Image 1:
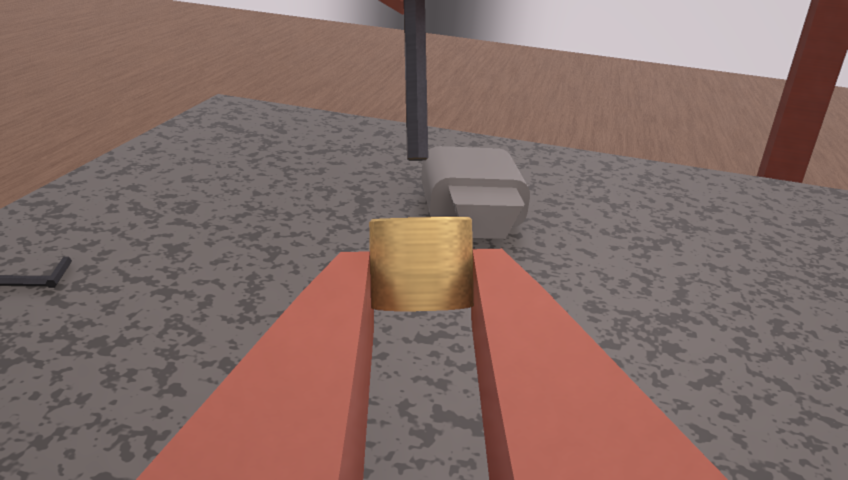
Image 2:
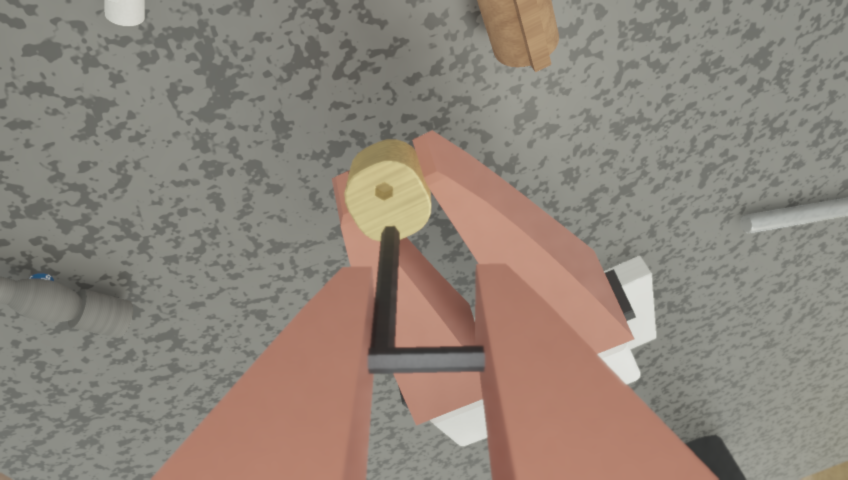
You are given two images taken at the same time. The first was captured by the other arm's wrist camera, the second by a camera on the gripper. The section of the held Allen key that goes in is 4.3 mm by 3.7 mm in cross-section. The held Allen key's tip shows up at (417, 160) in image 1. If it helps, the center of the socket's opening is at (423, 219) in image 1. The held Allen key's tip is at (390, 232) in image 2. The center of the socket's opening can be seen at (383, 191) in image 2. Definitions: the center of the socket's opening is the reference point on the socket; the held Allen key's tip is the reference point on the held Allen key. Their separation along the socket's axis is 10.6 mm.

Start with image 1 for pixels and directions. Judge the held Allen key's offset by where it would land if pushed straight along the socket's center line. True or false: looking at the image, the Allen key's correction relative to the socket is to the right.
True
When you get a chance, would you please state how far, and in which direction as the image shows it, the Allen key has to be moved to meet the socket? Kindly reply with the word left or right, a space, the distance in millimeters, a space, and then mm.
right 1 mm
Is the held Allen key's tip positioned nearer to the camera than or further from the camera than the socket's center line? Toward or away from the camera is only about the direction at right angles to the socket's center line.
Nearer
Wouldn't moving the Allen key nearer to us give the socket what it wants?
No
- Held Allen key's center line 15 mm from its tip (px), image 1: (415, 77)
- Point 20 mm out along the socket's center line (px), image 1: (421, 113)
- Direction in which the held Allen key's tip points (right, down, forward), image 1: [0.02, 1.00, 0.00]
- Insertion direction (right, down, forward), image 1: [0.02, 1.00, 0.00]
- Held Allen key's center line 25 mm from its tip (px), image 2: (386, 289)
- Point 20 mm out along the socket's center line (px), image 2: (380, 228)
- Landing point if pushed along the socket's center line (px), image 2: (392, 213)
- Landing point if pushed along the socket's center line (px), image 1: (418, 218)
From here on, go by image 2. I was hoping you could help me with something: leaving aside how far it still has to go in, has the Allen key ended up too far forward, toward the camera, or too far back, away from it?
back
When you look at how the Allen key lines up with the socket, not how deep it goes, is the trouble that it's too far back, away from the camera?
Yes
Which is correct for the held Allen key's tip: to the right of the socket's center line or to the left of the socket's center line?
Right
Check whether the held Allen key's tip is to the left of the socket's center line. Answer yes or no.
No
